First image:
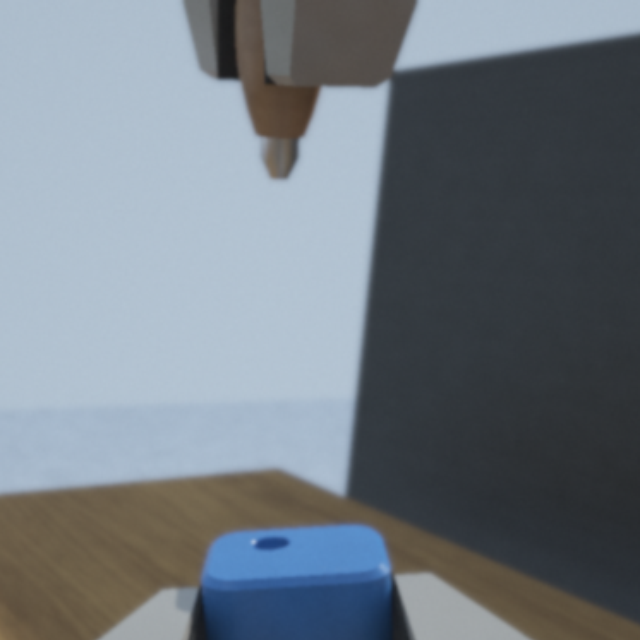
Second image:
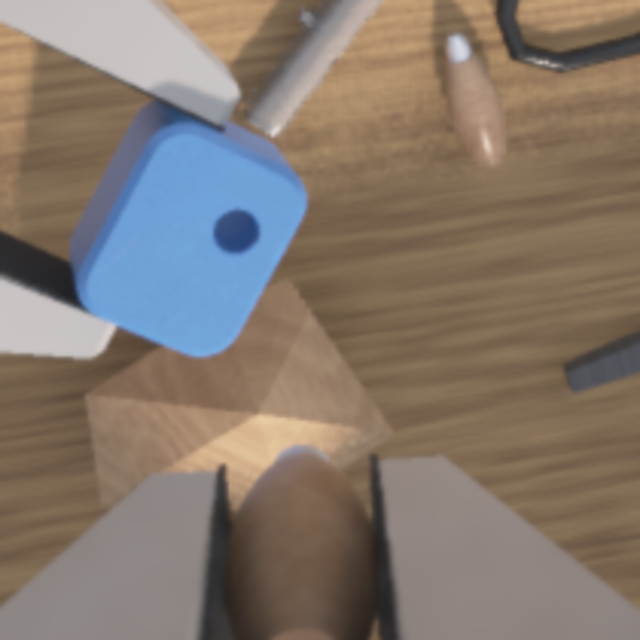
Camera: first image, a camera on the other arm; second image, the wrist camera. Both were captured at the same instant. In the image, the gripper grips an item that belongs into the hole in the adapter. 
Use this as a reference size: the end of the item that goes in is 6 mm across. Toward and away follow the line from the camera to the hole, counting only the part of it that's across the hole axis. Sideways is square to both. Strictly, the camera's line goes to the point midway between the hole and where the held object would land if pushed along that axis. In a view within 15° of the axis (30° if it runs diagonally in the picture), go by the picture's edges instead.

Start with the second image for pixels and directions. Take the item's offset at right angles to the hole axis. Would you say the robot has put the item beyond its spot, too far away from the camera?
Yes
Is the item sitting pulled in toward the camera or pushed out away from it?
Pushed out away from the camera, 2 mm.
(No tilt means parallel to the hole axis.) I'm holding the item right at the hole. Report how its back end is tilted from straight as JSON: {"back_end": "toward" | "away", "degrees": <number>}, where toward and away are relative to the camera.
{"back_end": "toward", "degrees": 5}
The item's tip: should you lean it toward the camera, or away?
toward
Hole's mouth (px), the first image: [270, 542]
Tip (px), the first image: [278, 178]
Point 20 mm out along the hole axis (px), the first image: [262, 427]
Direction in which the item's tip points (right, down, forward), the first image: [-0.04, 0.92, 0.40]
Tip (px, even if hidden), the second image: [301, 457]
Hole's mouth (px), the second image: [236, 231]
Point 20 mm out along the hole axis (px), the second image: [263, 282]
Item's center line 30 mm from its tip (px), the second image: [302, 626]
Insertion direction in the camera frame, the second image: [-0.27, -0.28, 0.92]
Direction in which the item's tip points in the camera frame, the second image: [-0.07, -0.29, 0.96]
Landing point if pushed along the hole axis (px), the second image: [210, 262]
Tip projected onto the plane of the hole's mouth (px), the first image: [302, 543]
